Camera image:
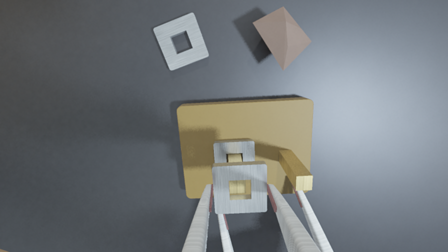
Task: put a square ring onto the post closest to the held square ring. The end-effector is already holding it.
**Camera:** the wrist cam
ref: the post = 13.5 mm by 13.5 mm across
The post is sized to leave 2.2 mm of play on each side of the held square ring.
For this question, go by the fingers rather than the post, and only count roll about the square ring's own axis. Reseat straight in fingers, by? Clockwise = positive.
+3.2°
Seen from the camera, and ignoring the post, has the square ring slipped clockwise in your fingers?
No
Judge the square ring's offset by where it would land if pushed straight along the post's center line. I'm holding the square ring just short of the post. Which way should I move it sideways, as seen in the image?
Left.
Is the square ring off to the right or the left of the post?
It's off to the right.
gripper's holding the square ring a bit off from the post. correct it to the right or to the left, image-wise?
to the left
